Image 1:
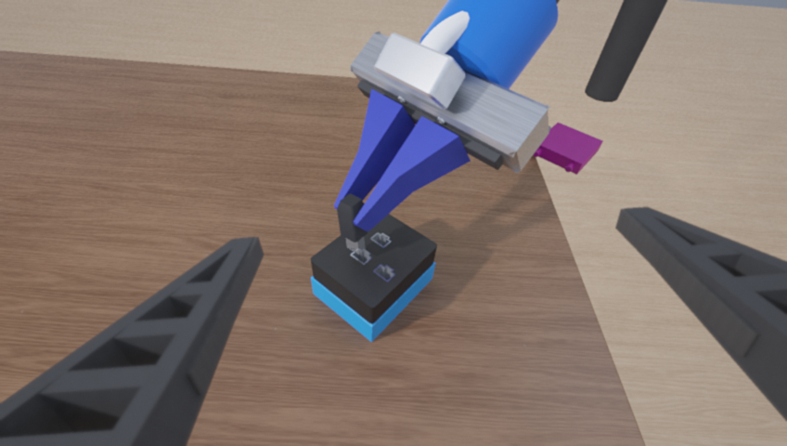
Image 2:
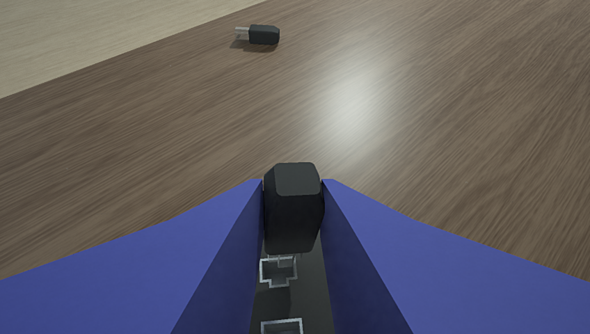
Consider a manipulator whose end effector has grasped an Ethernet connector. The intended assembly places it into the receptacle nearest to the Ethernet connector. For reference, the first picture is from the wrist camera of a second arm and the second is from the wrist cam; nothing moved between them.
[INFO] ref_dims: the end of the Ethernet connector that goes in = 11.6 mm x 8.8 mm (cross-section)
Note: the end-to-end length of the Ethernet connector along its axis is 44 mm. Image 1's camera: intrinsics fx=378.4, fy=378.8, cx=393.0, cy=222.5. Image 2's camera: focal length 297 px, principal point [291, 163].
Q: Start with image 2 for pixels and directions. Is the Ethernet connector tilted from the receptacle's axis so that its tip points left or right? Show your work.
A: Tip at [283, 252]
30 mm back along its center line: [291, 208]
If it were straight, that would be at [281, 209]
The difference has a component of 9.8 px right
At about 3.55 px/mm, that's 9.8 / 3.55 = 2.8 mm
Its back end leans asin(2.8 / 30) = 5° that way, so its tip points left
Final answer: Left

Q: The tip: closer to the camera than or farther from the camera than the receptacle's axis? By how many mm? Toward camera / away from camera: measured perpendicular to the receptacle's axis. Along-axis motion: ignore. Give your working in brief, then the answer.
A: Image 2: tip at [283, 252], receptacle at [278, 268]
Image 1: tip at [356, 248], receptacle at [361, 256]
Let g be the gap along the axis, d the offset away from image 2's camera, and s the offset to the right in image 2
s ≈ 2.5 mm
In image 2 it looks 5.3 mm out along the axis: 0.34 g + 0.94 d - 0.03 s = 5.3
In image 1 it looks 5.5 mm out along the axis: 0.64 g - 0.56 d + 0.53 s = 5.5
Solving: g = 8.8 mm, d = 2.6 mm
Final answer: 2.6 mm farther

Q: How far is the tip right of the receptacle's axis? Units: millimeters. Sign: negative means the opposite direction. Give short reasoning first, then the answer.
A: Tip at [283, 252], receptacle at [278, 268]
Gap along the axis ≈ 8.9 mm
Pushed straight in, it lands at [284, 261]
Its miss has a component of 6.6 px right
Scale that way ≈ 2.64 px/mm
Offset = 6.6 / 2.64 = 2.5 mm
Final answer: 2.5

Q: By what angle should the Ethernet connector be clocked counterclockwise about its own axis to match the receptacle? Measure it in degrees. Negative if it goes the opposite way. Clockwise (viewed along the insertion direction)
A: -2
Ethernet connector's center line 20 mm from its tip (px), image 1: [353, 228]
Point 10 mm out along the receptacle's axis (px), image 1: [361, 247]
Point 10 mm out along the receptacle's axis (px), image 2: [277, 258]
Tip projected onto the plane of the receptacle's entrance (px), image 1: [356, 256]

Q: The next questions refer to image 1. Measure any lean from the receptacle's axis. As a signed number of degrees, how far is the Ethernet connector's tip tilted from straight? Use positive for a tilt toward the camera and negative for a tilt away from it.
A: +4°
